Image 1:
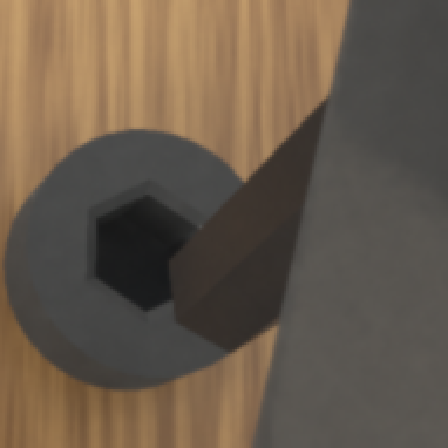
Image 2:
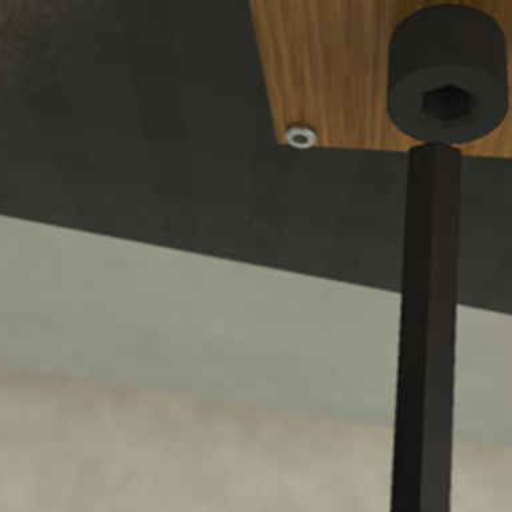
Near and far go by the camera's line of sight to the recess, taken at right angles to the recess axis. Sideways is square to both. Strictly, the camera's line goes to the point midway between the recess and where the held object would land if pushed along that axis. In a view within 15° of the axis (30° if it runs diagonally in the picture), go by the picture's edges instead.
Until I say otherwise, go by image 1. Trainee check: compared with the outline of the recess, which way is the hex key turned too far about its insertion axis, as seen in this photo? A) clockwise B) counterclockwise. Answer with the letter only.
B
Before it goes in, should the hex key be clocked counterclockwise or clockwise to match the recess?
clockwise
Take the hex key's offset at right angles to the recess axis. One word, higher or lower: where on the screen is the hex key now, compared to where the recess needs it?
lower
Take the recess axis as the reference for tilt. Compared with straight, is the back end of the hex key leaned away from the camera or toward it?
Away from the camera
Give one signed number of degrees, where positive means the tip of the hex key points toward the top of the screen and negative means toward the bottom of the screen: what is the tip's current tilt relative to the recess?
-5
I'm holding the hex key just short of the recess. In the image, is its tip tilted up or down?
Down
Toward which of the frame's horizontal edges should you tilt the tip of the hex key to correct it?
Toward the top edge
